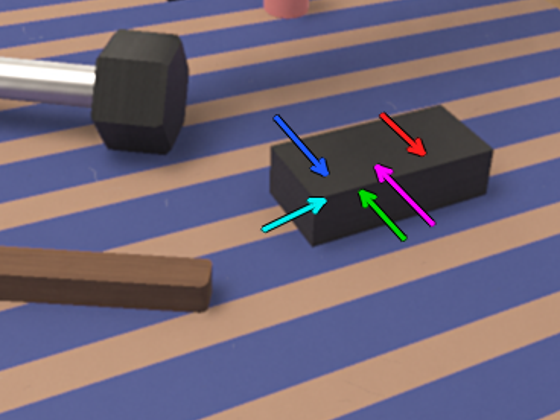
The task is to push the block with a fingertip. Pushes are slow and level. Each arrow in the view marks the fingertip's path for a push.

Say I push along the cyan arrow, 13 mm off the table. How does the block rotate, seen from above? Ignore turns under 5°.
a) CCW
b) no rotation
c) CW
b

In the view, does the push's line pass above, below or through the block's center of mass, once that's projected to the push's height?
Through it

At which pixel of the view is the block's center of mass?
(381, 170)

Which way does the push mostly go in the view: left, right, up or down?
right
